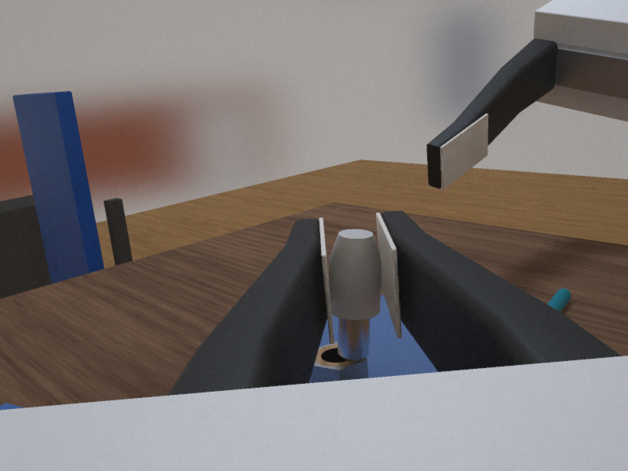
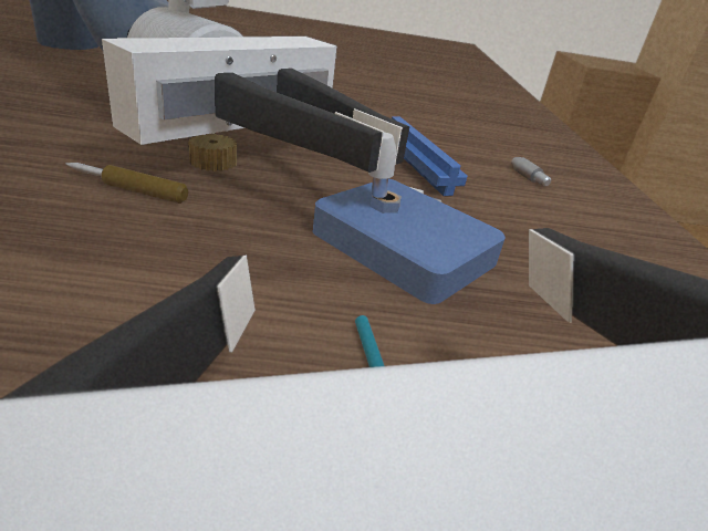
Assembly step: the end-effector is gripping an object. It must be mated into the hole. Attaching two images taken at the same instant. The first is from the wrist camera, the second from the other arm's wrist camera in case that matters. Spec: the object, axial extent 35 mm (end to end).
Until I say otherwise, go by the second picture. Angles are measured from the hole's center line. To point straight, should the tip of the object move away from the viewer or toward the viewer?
toward
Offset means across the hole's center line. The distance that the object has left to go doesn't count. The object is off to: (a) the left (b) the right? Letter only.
a
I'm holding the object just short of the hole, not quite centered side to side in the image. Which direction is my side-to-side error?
Leftward.
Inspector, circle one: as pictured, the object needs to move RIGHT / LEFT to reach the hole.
Right
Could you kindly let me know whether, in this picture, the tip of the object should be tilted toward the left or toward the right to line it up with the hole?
The tip should be tilted toward the left.
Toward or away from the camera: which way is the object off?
Toward the camera
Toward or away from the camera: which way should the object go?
Away from the camera
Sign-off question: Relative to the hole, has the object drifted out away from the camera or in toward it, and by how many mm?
In toward the camera, 2.0 mm
